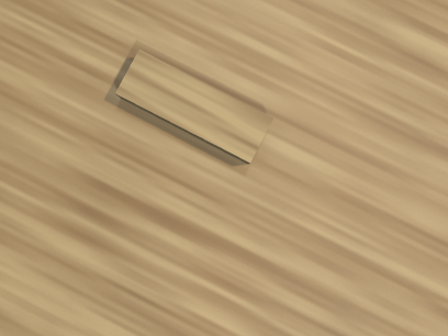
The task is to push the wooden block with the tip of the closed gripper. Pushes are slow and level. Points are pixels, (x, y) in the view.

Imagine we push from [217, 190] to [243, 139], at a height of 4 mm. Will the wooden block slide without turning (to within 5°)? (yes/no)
no
